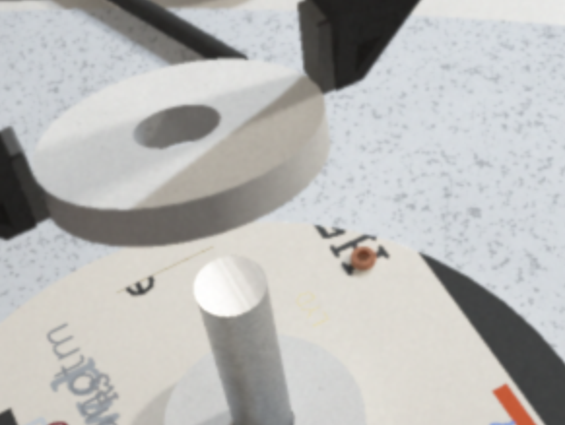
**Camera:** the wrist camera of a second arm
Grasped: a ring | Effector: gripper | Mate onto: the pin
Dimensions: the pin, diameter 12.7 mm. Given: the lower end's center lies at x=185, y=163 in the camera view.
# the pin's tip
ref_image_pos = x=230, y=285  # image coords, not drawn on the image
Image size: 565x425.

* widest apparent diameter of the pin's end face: 73 px
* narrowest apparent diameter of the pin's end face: 59 px
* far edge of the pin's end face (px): x=223, y=256
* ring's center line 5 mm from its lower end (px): x=178, y=134
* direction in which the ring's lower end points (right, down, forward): [0.08, 0.74, 0.66]
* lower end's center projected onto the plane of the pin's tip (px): x=217, y=291
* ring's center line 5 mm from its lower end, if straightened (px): x=179, y=140
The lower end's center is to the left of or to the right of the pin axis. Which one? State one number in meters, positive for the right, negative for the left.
-0.003
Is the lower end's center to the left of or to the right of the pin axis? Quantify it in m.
0.003 m left
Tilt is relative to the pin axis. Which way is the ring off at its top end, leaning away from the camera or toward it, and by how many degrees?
Away from the camera, 19°
